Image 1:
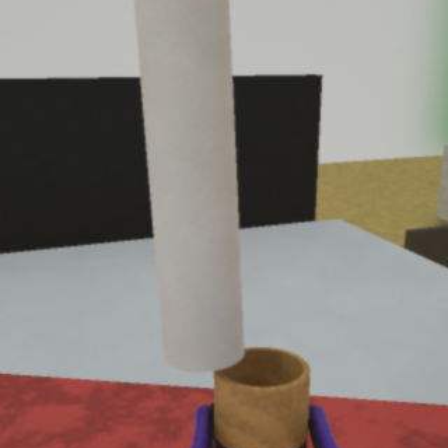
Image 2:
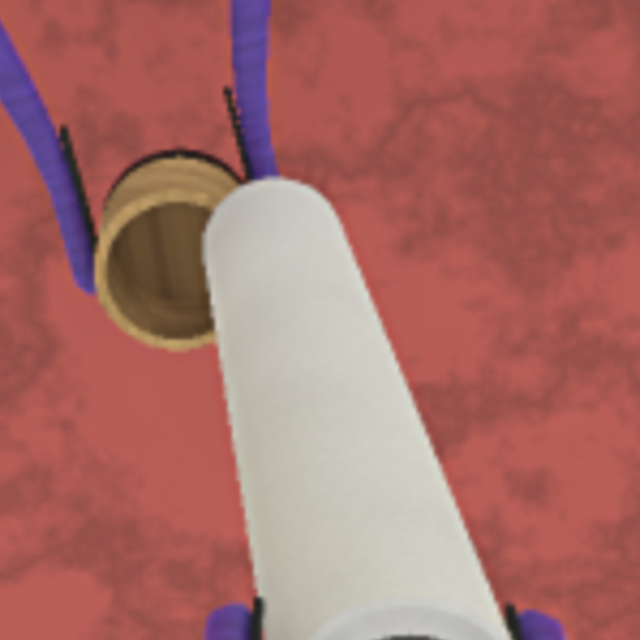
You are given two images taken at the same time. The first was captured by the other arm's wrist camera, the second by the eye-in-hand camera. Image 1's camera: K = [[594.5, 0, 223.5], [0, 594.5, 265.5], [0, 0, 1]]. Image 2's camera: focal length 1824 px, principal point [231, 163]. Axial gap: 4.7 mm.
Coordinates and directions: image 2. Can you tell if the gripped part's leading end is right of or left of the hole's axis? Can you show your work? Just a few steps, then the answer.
Tip at [273, 246], hole at [177, 271]
Gap along the axis ≈ 4.7 mm
Pushed straight in, it lands at [272, 236]
Its miss has a component of 95.6 px right
Scale that way ≈ 6.56 px/mm
Offset = 95.6 / 6.56 = 14.6 mm
So: right
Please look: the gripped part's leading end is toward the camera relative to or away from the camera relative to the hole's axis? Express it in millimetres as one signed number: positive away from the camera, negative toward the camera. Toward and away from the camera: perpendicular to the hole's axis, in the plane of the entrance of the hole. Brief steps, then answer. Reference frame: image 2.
Image 2: tip at [273, 246], hole at [177, 271]
Image 1: tip at [204, 353], hole at [261, 366]
Let g be the gap along the axis, d the offset away from image 2's camera, and s the offset to the right in image 2
s ≈ 14.6 mm
In image 2 it looks -4.4 mm out along the axis: 0.32 g + 0.94 d - 0.08 s = -4.4
In image 1 it looks 2.9 mm out along the axis: 0.89 g + 0.44 d + 0.06 s = 2.9
Solving: g = 4.8 mm, d = -5.1 mm
So: -5.1
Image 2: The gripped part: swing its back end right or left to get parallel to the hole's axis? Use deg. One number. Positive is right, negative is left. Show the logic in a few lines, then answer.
Tip at [273, 246]
50 mm back along its center line: [308, 370]
If it were straight, that would be at [288, 370]
The difference has a component of 19.8 px right
At about 8.11 px/mm, that's 19.8 / 8.11 = 2.4 mm
Its back end leans asin(2.4 / 50) = 3° that way, so its tip points left
So: -3
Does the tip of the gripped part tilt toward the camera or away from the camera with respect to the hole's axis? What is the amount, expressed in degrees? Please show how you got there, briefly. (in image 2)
If it were straight, the gripped part would be seen about 18° from end-on
It's seen about 19° from end-on
Its back end leans 19 - 18 = 1° away from the camera, so its tip points toward the camera
So: toward, 1°
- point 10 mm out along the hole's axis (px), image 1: [262, 332]
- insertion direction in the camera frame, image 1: [0.00, 0.96, 0.29]
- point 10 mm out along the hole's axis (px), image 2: [177, 293]
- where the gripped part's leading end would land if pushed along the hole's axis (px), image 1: [204, 370]
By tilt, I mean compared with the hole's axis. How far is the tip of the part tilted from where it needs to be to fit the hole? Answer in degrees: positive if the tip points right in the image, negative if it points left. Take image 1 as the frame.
+3°
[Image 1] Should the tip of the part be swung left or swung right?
It should be swung left.
